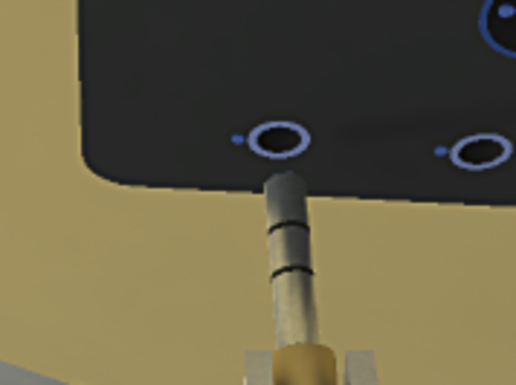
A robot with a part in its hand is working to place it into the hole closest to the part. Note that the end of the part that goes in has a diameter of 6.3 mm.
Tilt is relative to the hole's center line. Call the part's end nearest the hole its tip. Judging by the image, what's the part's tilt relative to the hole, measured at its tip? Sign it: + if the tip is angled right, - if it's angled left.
-4°

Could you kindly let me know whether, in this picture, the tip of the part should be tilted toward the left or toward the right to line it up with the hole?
The tip should be tilted toward the right.

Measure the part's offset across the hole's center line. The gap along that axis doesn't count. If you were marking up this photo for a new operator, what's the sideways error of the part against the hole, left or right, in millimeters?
Right, 1 mm
